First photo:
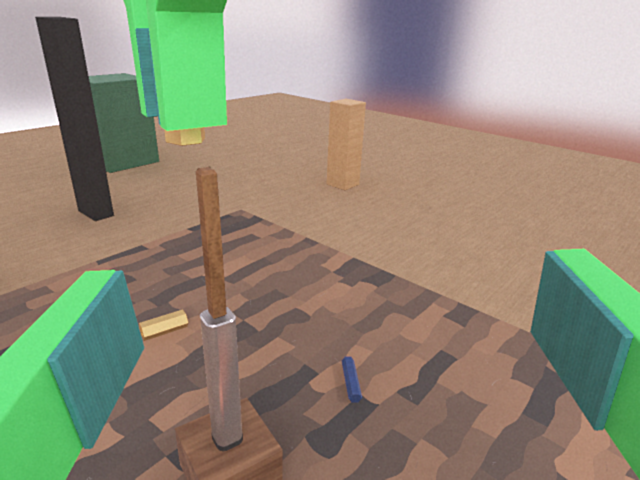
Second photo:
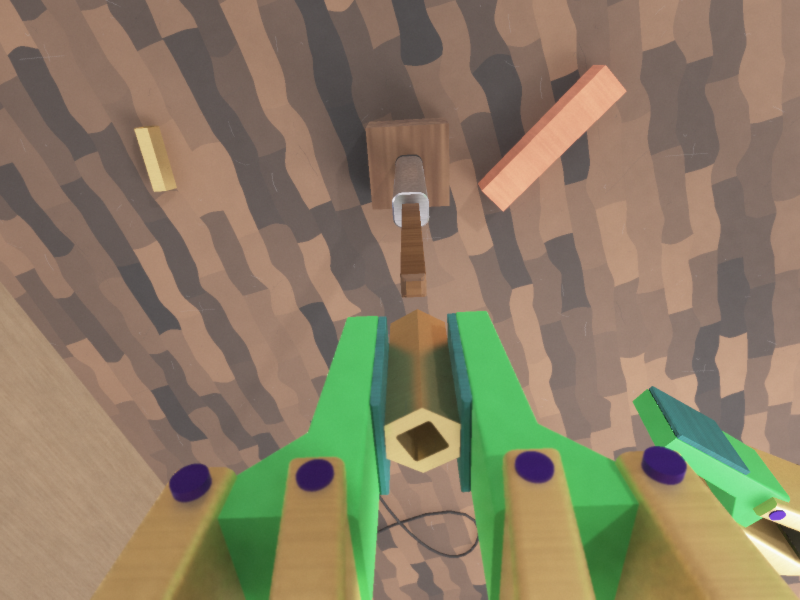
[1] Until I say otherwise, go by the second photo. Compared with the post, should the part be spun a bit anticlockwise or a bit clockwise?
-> clockwise
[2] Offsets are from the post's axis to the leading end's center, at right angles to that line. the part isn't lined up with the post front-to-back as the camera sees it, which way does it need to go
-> forward, toward the camera
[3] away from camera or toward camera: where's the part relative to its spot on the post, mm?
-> away from camera, 7 mm
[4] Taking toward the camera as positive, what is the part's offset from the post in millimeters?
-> -7 mm
